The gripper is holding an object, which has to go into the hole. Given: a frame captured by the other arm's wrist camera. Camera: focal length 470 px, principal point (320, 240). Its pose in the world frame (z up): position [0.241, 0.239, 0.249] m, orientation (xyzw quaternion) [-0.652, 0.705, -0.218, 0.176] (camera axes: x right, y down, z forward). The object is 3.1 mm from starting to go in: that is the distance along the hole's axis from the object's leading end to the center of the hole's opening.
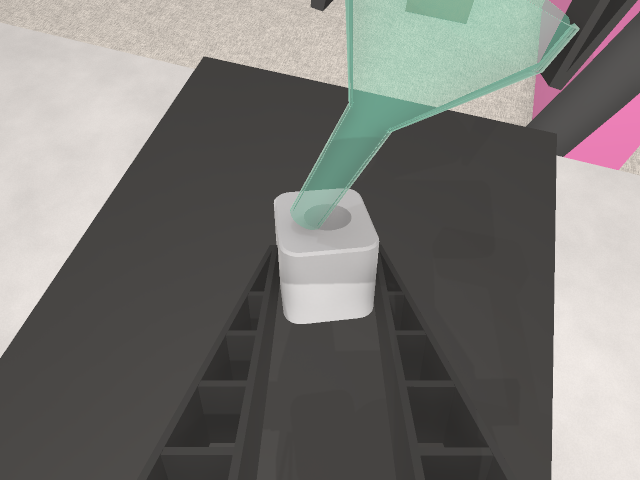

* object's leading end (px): (306, 216)
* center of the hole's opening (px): (327, 216)
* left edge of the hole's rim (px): (303, 216)
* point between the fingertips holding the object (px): (435, 41)
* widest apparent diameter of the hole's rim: 48 px
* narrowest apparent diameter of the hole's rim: 26 px
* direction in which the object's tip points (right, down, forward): [-0.46, 0.65, 0.61]
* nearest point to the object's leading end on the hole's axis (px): (327, 208)
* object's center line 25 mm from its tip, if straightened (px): (304, 143)
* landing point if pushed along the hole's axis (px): (306, 225)

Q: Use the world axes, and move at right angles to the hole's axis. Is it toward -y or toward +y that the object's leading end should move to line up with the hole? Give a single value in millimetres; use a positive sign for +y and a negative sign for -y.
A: -7.4

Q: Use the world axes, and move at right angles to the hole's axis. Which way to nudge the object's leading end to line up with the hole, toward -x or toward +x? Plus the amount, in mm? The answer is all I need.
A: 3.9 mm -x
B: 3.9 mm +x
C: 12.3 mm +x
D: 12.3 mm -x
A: B

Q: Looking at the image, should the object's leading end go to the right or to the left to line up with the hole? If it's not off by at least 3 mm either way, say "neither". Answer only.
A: right

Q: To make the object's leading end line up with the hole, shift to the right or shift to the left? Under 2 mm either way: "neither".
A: right

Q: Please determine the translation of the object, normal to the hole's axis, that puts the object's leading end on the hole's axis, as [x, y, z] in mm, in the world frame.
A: [3.9, -7.4, -1.5]

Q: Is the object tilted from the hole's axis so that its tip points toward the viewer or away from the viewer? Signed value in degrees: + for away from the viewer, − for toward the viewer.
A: 7

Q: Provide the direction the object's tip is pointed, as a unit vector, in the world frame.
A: [-0.18, 0.45, -0.88]

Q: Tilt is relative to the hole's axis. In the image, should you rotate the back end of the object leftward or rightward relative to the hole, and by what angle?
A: Leftward, 27°

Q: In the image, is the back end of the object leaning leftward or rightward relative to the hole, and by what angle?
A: Rightward, 27°

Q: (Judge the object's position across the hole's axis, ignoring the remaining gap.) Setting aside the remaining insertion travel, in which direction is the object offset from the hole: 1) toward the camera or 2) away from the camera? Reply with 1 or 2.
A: 1

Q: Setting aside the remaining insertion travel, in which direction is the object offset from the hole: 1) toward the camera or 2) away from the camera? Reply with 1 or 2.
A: 1
